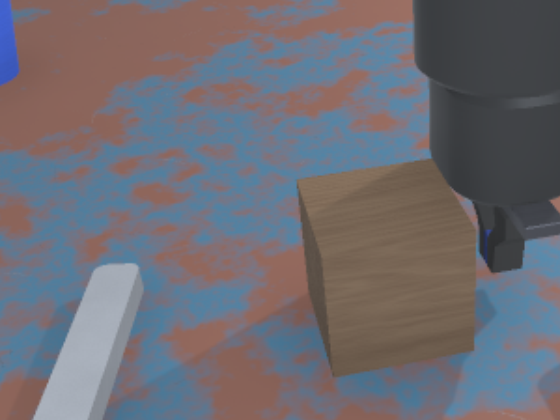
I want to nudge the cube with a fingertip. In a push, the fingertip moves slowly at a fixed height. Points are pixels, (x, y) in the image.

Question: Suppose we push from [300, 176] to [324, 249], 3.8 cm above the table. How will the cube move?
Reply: It slides, and turns counterclockwise by about 35° (seen from above).

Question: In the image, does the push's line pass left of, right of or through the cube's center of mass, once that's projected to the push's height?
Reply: Left of it

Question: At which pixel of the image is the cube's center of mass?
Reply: [384, 264]

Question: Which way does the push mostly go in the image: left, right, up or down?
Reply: down
